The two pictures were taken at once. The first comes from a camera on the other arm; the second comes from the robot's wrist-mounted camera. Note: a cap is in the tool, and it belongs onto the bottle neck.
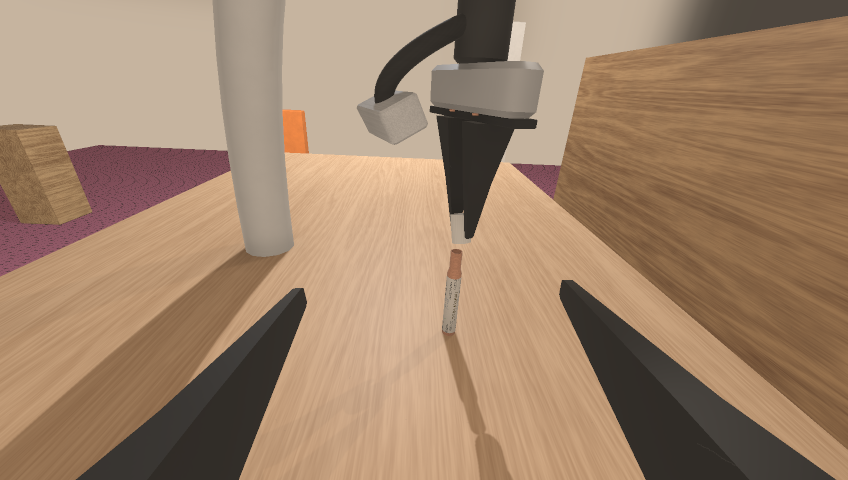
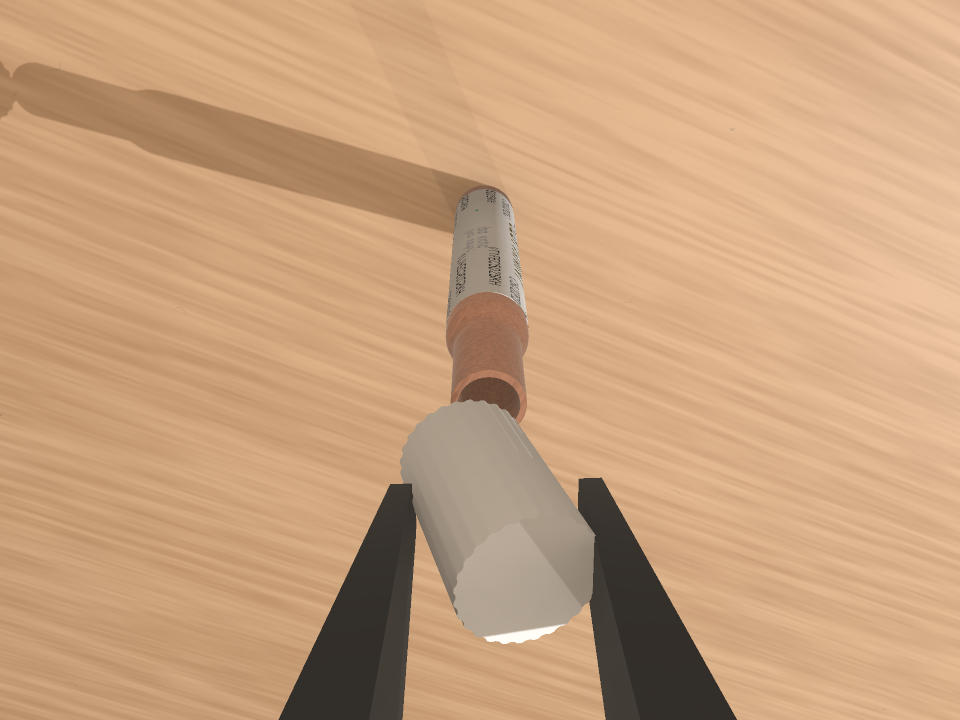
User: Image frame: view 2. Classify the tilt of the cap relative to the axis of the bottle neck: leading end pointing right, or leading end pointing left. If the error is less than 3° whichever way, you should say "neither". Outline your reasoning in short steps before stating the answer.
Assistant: Leading end at [462, 456]
20 mm back along its center line: [509, 543]
If it were straight, that would be at [460, 548]
The difference has a component of 49.5 px right
At about 8.37 px/mm, that's 49.5 / 8.37 = 5.9 mm
Its tail end leans asin(5.9 / 20) = 17° that way, so its leading end points left
Final answer: Left
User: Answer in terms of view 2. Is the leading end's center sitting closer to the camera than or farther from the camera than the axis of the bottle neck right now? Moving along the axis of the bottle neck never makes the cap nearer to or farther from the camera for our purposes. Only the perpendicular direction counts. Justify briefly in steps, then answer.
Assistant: View 2: leading end at [462, 456], bottle neck at [488, 405]
View 1: leading end at [461, 242], bottle neck at [456, 251]
Let g be the gap along the axis, d the offset away from view 2's camera, and s the offset to the right in view 2
s ≈ -3.8 mm
In view 2 it looks 7.2 mm out along the axis: 0.49 g + 0.87 d + 0.03 s = 7.2
In view 1 it looks 9.1 mm out along the axis: 0.89 g + 0.24 d + 0.39 s = 9.1
Solving: g = 11.3 mm, d = 2.0 mm
Final answer: Farther
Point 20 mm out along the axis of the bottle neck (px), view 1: [458, 232]
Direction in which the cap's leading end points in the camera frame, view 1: [0.08, 0.98, 0.17]
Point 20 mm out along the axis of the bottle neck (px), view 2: [490, 480]
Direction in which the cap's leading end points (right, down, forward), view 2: [-0.29, -0.43, 0.86]
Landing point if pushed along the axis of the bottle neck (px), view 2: [463, 416]
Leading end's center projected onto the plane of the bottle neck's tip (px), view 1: [460, 252]
